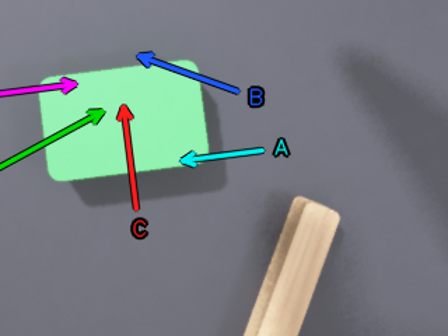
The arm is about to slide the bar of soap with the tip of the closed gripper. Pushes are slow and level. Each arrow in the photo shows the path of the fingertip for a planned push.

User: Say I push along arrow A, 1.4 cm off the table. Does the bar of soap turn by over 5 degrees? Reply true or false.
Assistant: true
